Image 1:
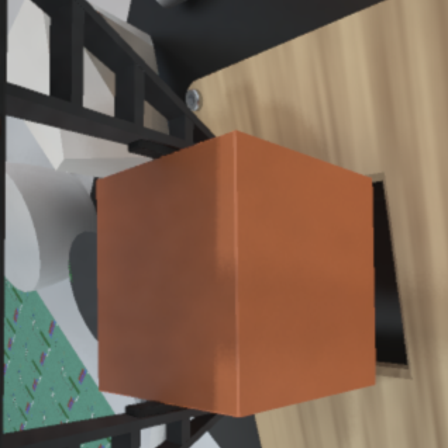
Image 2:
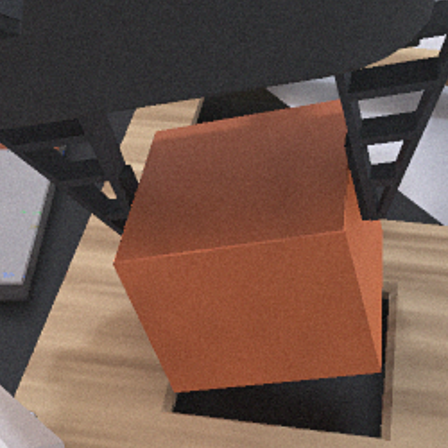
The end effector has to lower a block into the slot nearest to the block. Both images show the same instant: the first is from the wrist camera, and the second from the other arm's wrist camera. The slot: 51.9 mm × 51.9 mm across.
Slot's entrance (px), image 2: (287, 343)
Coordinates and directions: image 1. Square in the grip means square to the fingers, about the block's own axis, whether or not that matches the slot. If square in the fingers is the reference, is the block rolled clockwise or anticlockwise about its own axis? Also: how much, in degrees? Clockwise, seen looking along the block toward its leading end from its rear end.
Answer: Anticlockwise, 2.1°
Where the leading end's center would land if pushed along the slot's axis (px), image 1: (321, 276)
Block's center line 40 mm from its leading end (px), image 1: (168, 280)
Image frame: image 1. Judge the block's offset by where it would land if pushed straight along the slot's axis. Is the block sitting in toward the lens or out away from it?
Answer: in
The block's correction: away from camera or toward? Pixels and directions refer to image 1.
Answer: Away from the camera.
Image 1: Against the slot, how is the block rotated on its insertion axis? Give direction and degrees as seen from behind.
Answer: Anticlockwise 2.1°
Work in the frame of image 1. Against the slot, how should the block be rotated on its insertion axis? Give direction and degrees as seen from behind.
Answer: Clockwise 2.1°
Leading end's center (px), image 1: (298, 285)
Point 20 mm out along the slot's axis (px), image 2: (290, 287)
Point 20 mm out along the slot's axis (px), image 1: (269, 300)
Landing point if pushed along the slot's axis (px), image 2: (282, 337)
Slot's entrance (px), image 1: (317, 282)
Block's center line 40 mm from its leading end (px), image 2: (242, 185)
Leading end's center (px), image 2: (283, 309)
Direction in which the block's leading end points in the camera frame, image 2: [0.26, 0.71, 0.65]
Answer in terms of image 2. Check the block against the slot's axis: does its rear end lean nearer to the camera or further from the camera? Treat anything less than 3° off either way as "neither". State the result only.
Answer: neither
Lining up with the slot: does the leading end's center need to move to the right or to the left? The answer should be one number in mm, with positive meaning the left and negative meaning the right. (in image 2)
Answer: -1
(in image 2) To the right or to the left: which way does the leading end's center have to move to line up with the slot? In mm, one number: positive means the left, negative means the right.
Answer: -1
